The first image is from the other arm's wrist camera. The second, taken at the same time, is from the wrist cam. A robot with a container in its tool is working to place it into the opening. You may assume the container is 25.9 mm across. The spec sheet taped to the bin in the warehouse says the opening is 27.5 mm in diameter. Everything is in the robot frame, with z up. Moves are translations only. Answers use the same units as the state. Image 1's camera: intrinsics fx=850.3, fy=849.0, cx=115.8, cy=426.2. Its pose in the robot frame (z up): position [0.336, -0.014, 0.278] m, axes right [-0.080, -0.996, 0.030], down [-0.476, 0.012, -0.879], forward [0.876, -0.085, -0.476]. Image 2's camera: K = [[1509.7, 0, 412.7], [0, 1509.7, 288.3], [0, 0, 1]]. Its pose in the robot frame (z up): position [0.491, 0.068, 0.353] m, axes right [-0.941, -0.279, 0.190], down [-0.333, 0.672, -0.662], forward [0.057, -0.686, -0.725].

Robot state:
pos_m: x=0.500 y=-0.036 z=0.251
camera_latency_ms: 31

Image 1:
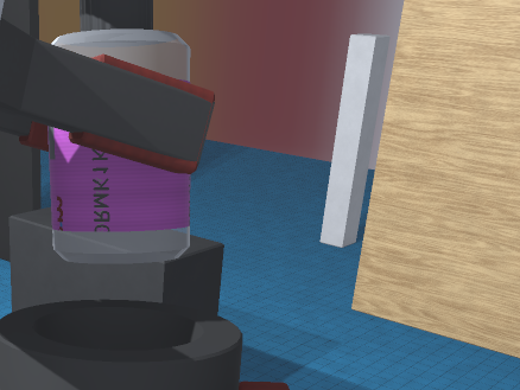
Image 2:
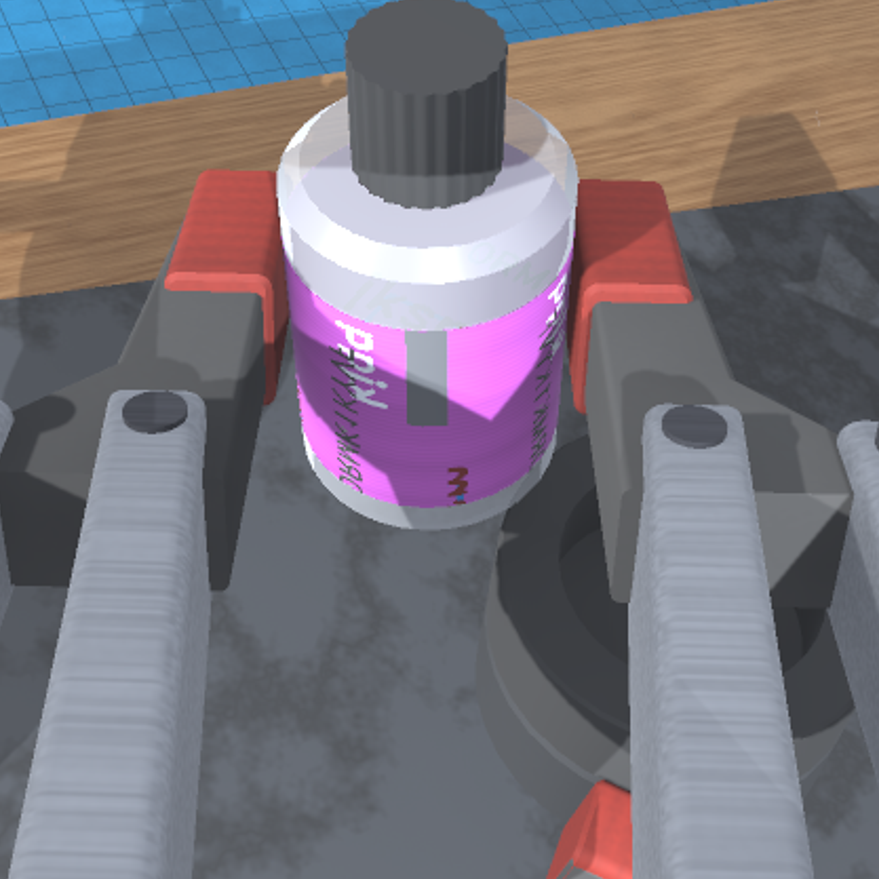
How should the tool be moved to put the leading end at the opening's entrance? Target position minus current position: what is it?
x=-0.030 y=0.003 z=-0.002
